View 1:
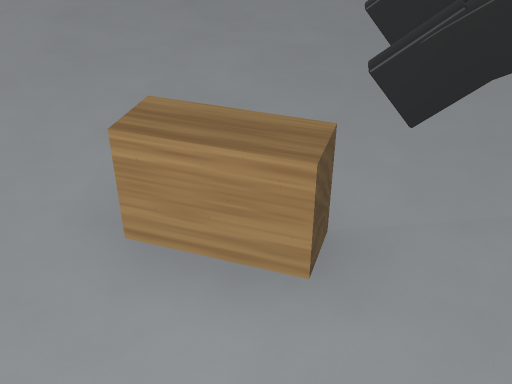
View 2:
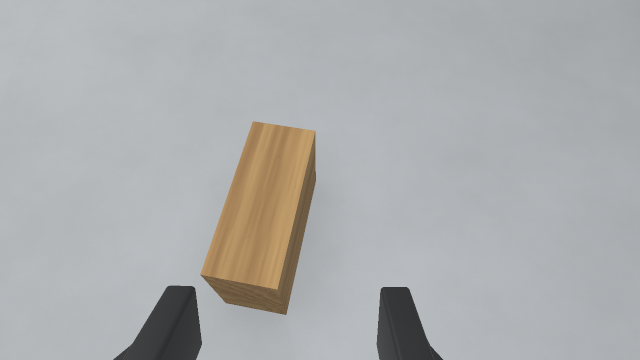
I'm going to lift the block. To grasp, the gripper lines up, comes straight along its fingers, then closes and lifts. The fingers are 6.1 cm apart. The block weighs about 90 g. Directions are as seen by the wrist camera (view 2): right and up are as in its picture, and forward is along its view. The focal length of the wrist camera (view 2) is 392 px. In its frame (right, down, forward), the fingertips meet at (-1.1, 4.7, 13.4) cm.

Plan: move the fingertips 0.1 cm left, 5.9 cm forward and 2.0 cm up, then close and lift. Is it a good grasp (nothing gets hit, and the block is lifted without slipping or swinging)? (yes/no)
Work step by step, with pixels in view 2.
Open fingertips: (233, 234) and (358, 235)
Their height above the table: 3.8 cm
Way in: a finger hits the block at (218, 277).
Answer: no

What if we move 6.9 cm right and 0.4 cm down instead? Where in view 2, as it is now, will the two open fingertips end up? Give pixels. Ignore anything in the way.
(402, 327) and (580, 327)

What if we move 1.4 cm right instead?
(239, 316) and (418, 317)
